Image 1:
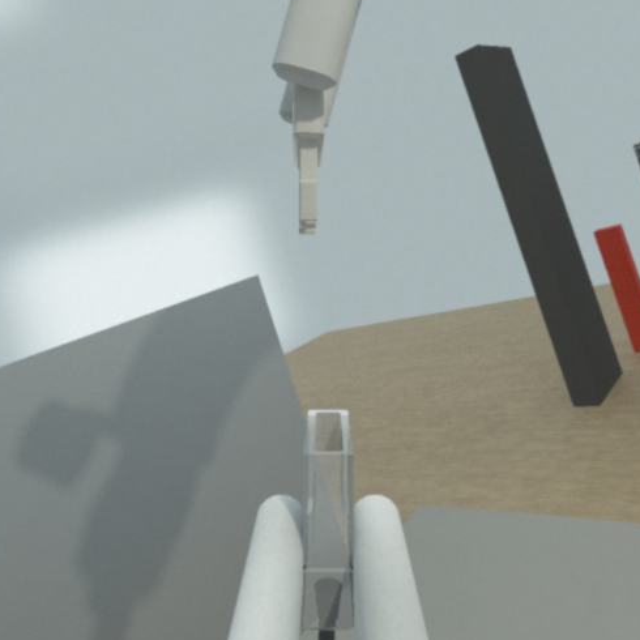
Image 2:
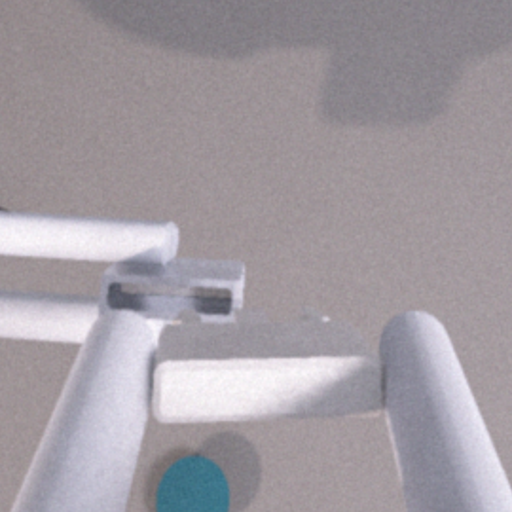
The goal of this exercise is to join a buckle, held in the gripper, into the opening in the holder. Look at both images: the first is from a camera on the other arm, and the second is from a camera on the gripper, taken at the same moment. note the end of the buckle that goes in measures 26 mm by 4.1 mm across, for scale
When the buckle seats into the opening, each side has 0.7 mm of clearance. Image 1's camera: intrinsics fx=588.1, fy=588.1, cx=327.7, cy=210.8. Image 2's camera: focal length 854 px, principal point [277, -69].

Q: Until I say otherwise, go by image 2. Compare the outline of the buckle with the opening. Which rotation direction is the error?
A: Counterclockwise

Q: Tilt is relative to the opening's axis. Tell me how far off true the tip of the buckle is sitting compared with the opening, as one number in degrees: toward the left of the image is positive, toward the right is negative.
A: 6°

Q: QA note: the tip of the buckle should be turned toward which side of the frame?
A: Right

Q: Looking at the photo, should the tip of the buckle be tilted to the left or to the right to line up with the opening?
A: To the right.

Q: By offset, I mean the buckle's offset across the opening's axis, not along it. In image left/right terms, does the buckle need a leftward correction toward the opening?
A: Yes

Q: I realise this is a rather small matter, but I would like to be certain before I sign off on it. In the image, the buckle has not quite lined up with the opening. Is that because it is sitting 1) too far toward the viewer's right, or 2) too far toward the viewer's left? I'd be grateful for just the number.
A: 1

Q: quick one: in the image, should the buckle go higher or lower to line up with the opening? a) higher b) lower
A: b
